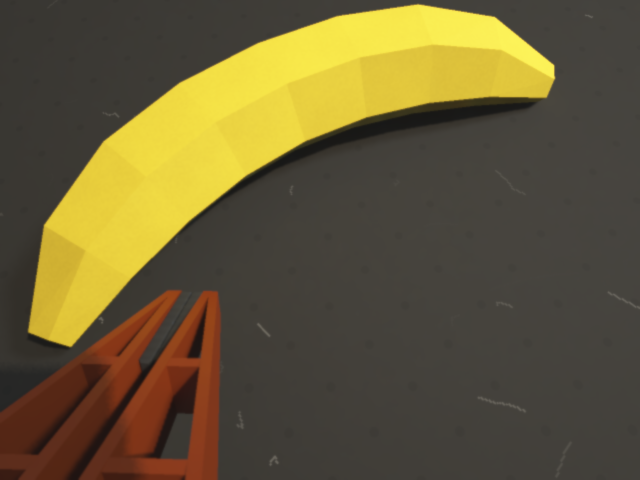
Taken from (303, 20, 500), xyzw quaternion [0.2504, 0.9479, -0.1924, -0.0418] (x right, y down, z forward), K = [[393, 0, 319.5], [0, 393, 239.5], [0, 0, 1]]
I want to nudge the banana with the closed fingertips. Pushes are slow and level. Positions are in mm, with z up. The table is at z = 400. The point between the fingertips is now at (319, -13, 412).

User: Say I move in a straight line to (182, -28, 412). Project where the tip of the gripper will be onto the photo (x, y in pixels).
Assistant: (596, 40)

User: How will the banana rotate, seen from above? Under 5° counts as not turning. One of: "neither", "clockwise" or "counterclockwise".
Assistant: neither

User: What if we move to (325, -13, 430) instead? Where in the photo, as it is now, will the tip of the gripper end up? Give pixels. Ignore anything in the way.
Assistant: (135, 295)

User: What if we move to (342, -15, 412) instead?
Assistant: (98, 346)
